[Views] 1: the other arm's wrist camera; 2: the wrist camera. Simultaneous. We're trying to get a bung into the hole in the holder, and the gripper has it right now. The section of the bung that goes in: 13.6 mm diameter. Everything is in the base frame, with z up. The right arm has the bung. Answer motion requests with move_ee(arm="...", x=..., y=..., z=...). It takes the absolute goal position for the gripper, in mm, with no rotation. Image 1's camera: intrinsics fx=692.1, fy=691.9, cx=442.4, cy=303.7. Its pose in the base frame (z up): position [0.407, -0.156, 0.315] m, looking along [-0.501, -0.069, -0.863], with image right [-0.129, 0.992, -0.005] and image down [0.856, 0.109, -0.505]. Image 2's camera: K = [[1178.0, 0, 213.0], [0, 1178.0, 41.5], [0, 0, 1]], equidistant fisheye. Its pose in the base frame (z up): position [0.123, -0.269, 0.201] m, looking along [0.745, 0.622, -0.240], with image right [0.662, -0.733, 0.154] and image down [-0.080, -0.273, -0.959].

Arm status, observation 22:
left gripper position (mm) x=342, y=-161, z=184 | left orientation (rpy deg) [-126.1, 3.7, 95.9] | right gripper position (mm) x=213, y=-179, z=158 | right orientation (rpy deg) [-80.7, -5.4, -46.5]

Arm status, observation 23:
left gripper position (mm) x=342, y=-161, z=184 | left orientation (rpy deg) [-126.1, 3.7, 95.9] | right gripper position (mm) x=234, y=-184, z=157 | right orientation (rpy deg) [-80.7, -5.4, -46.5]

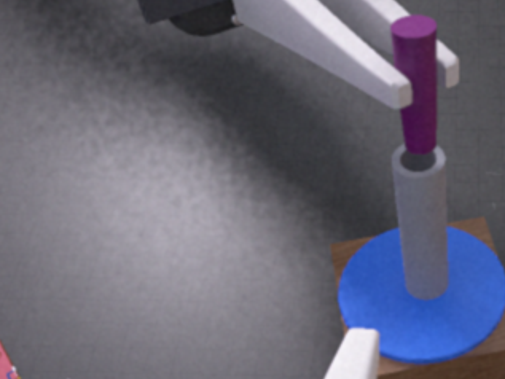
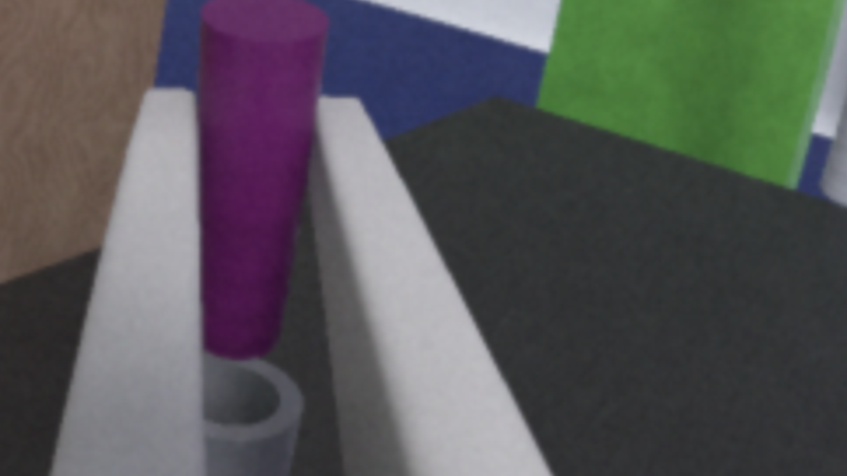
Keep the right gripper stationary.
move_ee(arm="right", x=234, y=-184, z=157)
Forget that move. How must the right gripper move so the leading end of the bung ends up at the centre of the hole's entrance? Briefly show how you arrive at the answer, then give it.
Now at x=234, y=-184, z=157
Move by x=-1, y=-1, z=-8
x: 234 - 1 = 233
y: -184 - 1 = -185
z: 157 - 8 = 149
=> move_ee(arm="right", x=233, y=-185, z=149)
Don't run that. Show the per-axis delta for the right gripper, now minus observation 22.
x=21, y=-5, z=-1
